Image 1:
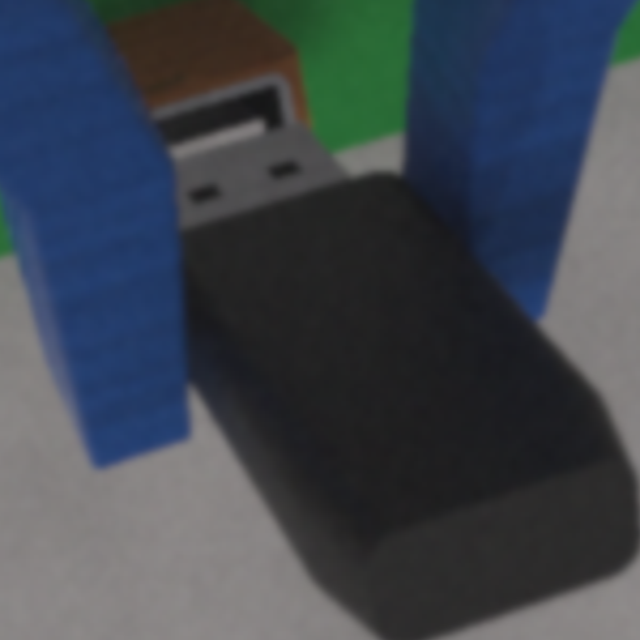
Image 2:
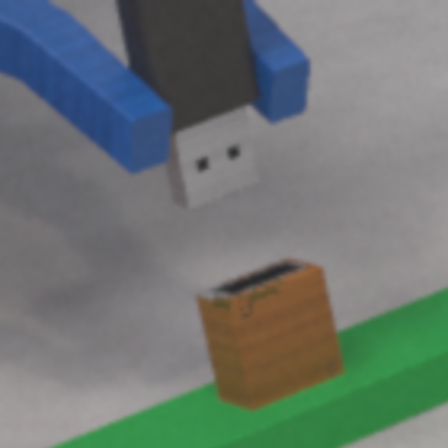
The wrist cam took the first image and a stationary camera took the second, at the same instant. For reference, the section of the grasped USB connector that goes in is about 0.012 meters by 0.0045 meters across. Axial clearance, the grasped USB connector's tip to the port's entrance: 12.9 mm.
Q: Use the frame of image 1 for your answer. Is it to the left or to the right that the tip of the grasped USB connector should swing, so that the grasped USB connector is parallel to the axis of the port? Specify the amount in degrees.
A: 0°
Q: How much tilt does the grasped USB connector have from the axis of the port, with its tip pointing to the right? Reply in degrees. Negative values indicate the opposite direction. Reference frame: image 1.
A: 0
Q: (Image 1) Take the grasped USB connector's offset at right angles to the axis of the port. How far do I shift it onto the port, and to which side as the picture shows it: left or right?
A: 2.8 mm to the right
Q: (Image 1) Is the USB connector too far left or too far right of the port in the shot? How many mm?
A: Left, 2.8 mm
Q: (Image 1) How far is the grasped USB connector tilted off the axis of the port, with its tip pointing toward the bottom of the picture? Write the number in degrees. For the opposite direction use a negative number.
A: -6
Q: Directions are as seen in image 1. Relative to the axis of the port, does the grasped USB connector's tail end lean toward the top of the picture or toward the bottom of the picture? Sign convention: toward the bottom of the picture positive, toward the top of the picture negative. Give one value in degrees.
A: 6
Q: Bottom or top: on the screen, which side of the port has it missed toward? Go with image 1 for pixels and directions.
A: top
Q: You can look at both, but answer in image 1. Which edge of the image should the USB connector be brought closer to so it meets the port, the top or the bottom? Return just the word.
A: bottom
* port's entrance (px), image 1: [201, 139]
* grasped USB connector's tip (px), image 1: [221, 175]
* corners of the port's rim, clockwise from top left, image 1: [111, 133], [277, 82], [289, 146], [126, 196]
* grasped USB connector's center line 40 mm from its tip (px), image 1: [469, 504]
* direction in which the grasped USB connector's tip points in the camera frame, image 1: [-0.32, -0.47, 0.82]
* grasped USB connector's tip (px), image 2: [216, 193]
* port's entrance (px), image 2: [259, 278]
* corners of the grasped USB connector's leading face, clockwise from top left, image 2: [172, 204], [242, 176], [260, 183], [190, 211]
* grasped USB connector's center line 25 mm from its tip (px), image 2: [183, 20]
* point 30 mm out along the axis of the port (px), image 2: [214, 70]
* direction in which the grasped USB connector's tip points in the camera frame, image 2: [0.12, 0.83, 0.55]
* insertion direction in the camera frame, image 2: [0.16, 0.87, 0.47]
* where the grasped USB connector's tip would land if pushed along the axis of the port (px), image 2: [235, 281]
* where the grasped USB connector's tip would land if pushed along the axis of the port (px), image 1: [162, 116]
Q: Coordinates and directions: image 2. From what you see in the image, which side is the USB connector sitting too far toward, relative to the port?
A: The left
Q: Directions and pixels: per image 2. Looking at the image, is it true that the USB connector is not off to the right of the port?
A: Yes
